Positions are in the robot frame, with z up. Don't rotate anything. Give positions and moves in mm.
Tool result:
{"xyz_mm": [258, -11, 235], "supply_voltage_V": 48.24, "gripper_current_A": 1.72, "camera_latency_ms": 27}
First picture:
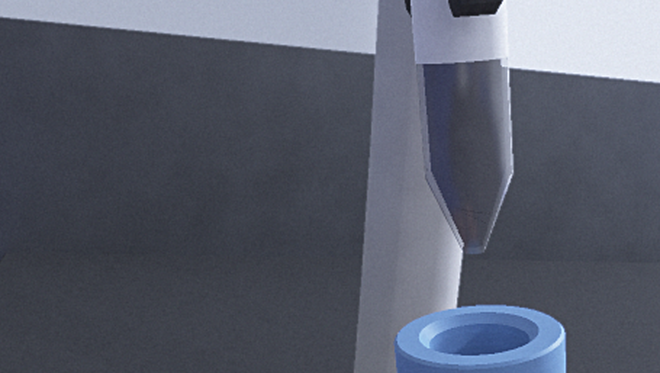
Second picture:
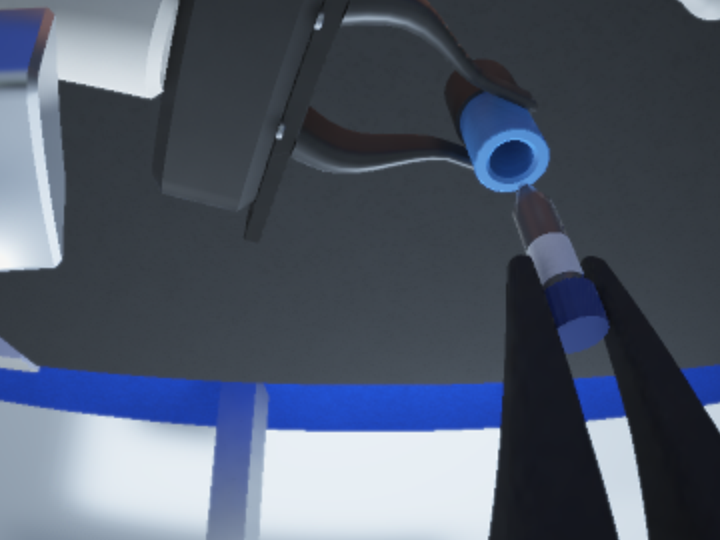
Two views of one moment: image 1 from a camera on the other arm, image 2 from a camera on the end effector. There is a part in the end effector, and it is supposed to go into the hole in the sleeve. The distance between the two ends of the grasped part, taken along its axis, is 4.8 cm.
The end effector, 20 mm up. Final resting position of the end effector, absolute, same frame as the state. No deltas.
[258, -11, 255]
